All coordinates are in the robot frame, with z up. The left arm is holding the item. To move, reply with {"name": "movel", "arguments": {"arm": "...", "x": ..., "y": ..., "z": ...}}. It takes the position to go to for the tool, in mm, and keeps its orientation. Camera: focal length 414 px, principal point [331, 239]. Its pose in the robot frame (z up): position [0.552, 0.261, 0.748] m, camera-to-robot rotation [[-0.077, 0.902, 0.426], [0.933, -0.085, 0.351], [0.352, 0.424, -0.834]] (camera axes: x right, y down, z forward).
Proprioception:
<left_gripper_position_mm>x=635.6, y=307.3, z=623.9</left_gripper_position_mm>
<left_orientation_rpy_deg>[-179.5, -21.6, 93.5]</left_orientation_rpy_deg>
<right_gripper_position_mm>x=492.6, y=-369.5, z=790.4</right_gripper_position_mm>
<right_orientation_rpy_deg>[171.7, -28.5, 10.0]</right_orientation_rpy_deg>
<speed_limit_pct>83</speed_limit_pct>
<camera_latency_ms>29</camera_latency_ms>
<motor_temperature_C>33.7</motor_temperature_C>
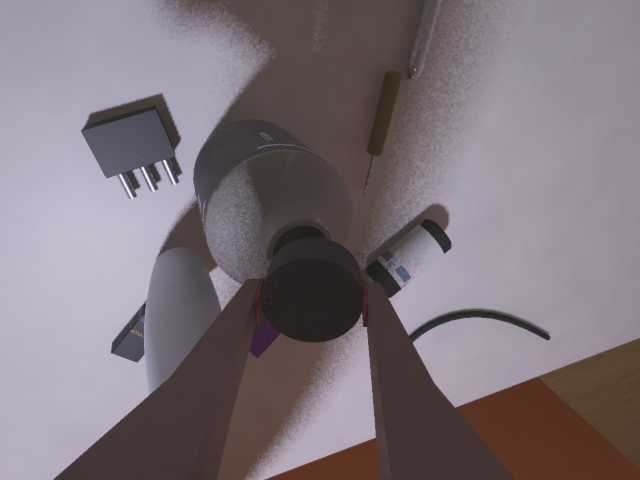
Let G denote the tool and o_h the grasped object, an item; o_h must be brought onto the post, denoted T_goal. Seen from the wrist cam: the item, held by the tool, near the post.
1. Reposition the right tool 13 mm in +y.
{"name": "movel", "arguments": {"arm": "right", "x": 492.6, "y": -356.5, "z": 790.4}}

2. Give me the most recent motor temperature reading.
33.7 C

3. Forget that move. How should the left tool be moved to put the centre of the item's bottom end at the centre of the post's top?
{"name": "movel", "arguments": {"arm": "left", "x": 632.7, "y": 307.0, "z": 606.7}}
